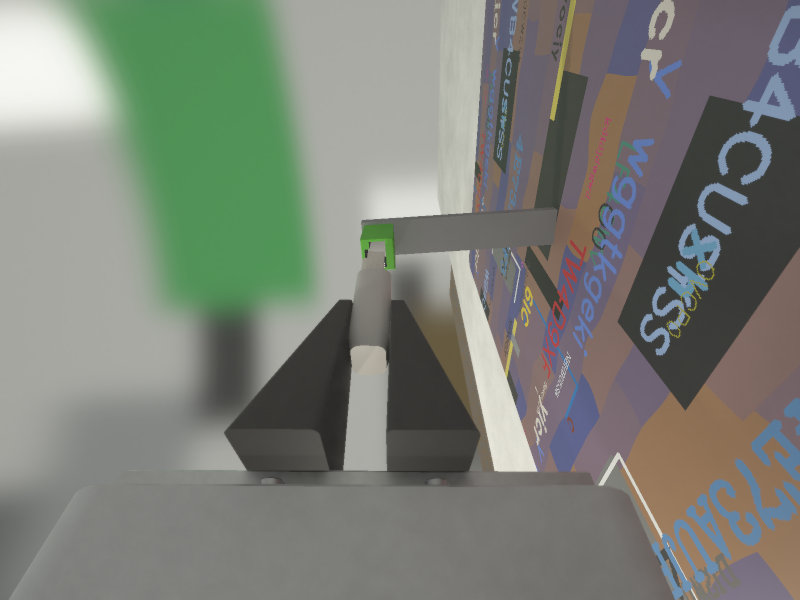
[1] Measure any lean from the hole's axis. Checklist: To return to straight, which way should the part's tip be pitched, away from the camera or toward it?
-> The tip should be pitched 16° away from the camera.
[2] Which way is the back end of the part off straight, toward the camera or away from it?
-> Away from the camera, by 16°.
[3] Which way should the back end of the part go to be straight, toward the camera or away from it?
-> Toward the camera, by 16°.
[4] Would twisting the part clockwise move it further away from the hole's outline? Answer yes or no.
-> Yes
